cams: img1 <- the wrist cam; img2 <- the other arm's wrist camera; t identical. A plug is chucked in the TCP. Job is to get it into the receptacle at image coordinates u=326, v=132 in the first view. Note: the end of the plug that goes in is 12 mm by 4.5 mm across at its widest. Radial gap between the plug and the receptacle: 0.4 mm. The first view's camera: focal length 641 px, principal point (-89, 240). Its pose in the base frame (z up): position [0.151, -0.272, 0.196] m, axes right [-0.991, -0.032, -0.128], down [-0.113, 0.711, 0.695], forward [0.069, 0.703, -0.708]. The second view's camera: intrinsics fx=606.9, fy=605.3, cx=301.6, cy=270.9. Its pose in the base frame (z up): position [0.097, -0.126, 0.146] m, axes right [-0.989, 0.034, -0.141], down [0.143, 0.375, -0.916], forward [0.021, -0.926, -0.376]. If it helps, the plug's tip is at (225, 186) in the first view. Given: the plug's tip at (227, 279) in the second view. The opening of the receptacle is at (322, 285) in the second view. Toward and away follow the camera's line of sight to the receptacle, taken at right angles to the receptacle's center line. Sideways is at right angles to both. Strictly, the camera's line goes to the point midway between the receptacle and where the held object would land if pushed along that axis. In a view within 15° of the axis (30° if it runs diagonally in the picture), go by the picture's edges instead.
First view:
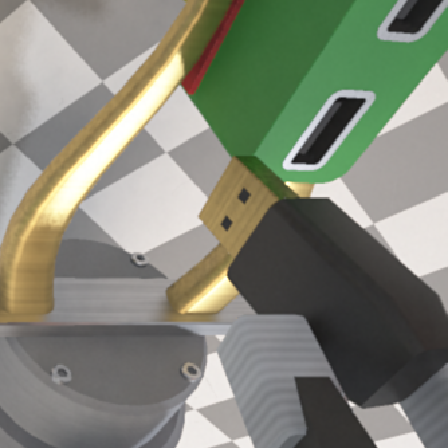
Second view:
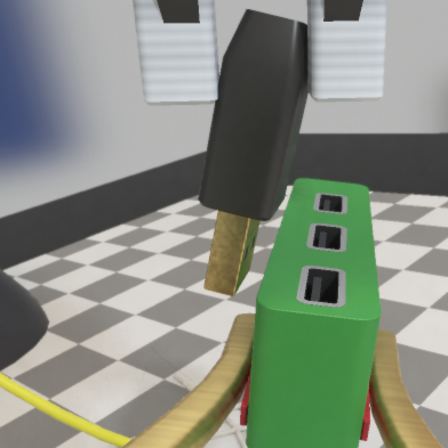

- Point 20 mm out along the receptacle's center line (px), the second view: (337, 165)
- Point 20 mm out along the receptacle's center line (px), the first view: (409, 224)
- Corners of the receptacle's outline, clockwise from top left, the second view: (308, 268), (339, 271), (337, 304), (303, 300)
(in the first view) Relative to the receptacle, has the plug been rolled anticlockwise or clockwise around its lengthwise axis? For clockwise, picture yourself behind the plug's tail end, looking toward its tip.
Clockwise
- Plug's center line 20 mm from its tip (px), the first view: (312, 276)
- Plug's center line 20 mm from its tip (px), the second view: (254, 147)
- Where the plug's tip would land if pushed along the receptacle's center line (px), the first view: (216, 173)
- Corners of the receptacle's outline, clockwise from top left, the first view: (337, 96), (368, 98), (317, 164), (288, 163)
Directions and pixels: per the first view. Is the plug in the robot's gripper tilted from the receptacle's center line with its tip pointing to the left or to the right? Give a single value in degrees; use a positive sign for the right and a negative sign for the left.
-8
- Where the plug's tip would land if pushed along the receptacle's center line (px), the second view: (226, 298)
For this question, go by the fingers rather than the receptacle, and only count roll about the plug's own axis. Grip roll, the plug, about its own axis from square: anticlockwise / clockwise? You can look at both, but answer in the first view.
Clockwise
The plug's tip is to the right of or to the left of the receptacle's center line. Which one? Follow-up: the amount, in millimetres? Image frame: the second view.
Left, 14.7 mm
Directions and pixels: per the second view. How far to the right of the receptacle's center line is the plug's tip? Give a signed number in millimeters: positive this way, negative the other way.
-14.7
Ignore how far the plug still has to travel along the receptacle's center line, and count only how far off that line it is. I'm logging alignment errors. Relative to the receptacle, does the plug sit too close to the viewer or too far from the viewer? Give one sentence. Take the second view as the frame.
It sits too close to the viewer.
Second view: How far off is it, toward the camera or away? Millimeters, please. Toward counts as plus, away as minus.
+7.9 mm
